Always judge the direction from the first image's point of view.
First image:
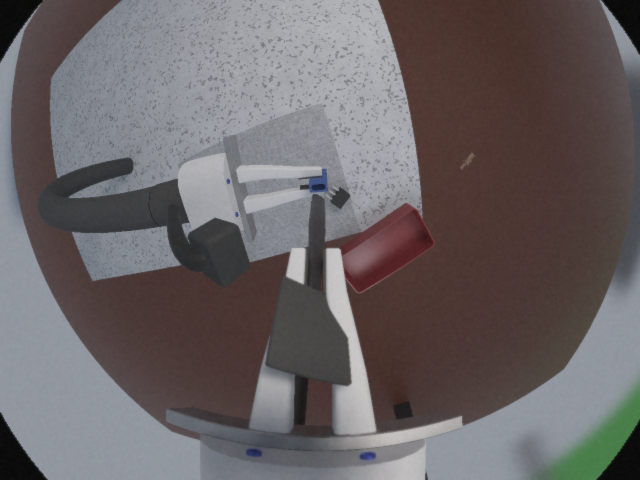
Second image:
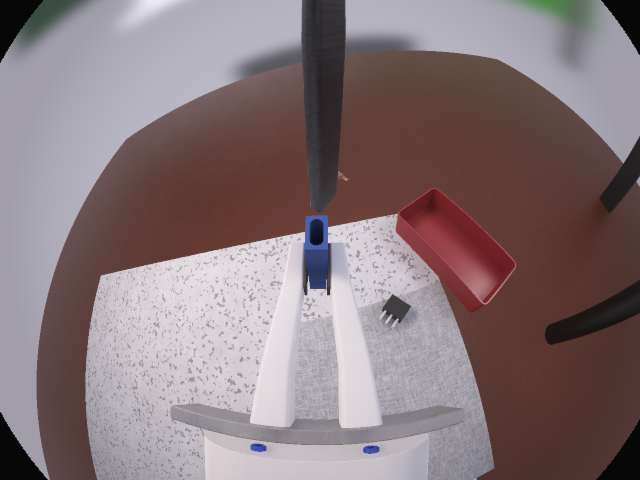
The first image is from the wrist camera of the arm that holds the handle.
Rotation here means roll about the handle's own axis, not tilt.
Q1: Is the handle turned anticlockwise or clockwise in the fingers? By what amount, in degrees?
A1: clockwise, 31 deg
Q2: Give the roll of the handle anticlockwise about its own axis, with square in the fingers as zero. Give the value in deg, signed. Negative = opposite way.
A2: -31
